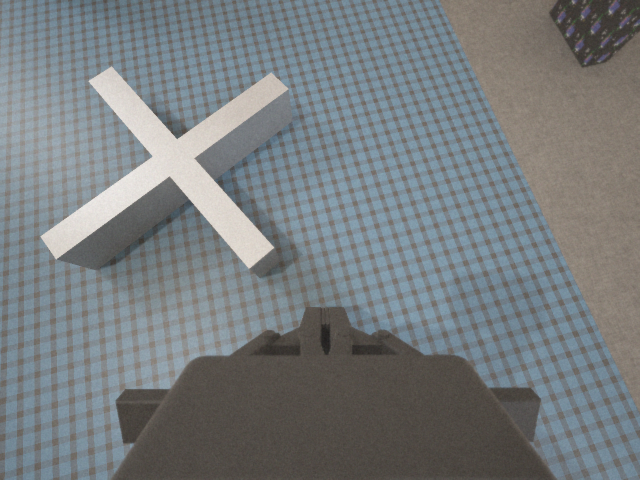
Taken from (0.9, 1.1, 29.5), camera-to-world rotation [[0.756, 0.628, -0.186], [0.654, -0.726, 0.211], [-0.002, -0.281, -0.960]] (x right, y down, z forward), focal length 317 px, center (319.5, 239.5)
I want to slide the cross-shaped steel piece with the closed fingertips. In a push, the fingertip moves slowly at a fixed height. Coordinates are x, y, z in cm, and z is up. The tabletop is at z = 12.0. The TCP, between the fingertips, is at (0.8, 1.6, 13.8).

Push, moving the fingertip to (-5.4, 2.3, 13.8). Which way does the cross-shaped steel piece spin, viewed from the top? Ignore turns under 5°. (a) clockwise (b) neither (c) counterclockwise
b
